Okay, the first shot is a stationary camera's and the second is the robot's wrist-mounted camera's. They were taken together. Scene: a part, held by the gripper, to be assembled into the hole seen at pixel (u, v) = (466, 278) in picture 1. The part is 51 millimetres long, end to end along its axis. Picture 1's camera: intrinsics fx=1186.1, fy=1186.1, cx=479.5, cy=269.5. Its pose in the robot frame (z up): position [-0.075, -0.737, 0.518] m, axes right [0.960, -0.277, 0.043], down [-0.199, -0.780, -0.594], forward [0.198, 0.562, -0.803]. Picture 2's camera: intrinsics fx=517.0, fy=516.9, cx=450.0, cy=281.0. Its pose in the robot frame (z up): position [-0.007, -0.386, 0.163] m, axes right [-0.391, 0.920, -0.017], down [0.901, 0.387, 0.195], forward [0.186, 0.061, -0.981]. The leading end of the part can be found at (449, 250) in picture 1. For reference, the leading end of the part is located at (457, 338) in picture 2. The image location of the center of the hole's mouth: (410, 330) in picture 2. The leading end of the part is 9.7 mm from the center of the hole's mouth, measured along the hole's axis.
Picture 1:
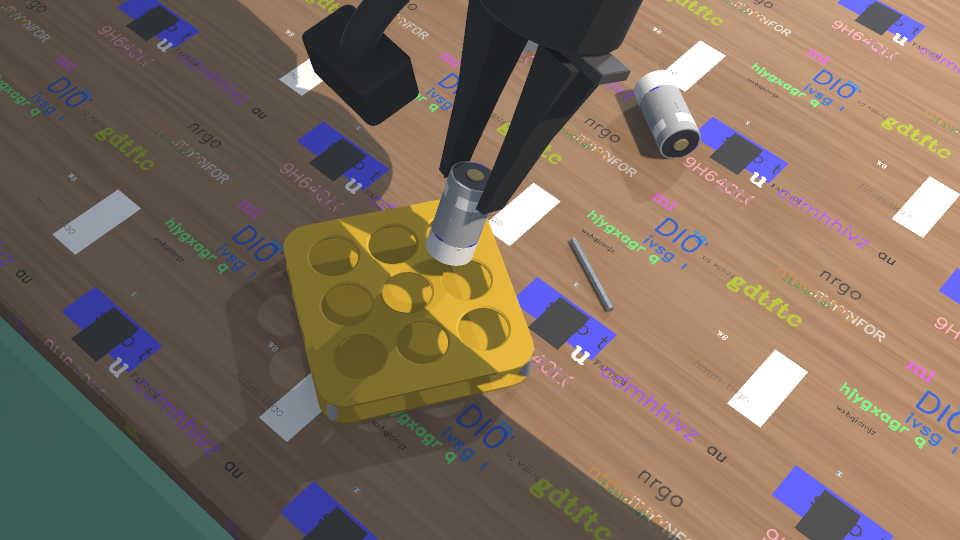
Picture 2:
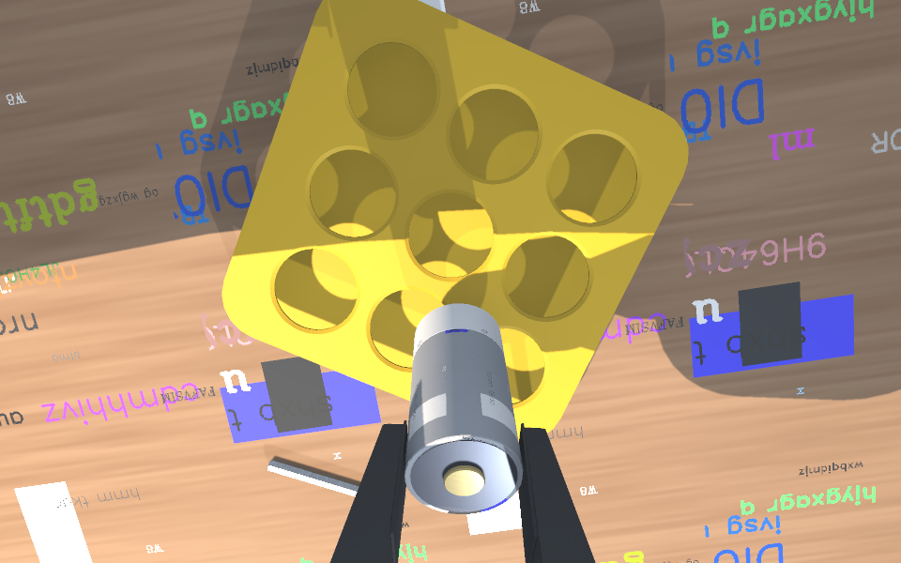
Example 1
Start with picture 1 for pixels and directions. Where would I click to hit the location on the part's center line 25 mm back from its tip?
(461, 214)
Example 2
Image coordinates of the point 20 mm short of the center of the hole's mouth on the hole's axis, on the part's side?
(467, 256)
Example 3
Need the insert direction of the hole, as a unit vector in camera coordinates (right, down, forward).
[-0.04, 0.59, 0.80]
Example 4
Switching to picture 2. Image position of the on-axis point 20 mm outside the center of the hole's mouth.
(404, 350)
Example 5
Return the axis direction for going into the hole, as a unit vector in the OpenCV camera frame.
[0.02, -0.19, 0.98]
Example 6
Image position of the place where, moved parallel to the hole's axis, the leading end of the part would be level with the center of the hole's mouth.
(457, 329)
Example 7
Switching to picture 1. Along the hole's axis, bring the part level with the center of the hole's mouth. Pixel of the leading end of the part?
(448, 261)
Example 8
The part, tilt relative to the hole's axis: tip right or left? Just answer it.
Left
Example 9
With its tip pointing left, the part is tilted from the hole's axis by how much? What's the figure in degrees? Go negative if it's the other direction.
14
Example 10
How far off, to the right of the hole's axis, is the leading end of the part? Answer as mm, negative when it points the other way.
-10
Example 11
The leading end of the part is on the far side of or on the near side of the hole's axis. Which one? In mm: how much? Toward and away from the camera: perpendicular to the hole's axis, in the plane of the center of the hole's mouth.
11 mm to the far side
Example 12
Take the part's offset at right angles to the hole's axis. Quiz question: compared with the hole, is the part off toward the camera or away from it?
Away from it
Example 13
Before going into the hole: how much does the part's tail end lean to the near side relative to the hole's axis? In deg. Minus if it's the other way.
-14
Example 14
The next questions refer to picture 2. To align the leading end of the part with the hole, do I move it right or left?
Left
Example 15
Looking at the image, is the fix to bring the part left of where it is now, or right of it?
The fix is to bring it left.
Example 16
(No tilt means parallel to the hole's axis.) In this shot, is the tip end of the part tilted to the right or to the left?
It's tilted to the left.
